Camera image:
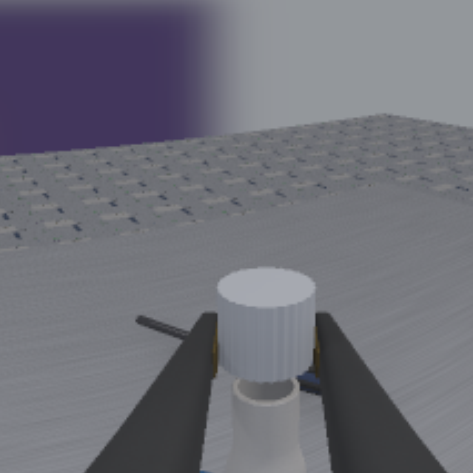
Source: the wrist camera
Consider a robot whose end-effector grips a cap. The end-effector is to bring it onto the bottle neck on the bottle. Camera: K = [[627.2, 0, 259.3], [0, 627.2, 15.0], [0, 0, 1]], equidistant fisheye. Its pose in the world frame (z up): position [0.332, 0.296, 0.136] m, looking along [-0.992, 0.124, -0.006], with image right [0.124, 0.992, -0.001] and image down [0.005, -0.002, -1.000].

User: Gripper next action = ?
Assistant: It's lined up and straight, so push it straight on.
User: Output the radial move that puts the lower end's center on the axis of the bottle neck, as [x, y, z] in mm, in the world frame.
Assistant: [0.1, 0.0, 0.0]
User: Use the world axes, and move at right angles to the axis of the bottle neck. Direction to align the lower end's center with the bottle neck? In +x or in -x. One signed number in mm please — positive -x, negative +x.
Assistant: -0.1
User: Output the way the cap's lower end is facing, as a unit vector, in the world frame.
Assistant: [0.00, 0.00, -1.00]
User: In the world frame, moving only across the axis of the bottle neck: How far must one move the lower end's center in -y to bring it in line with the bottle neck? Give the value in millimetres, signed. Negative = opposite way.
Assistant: 0.0
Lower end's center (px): [266, 357]
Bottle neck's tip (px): [265, 385]
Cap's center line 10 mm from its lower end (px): [266, 320]
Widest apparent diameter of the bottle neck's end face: 68 px
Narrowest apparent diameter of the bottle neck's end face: 36 px
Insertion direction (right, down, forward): [0.00, 1.00, 0.01]
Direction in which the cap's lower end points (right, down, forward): [0.00, 1.00, 0.00]
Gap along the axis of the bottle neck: 8.1 mm
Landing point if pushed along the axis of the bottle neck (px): [265, 385]
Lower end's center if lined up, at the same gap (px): [266, 357]
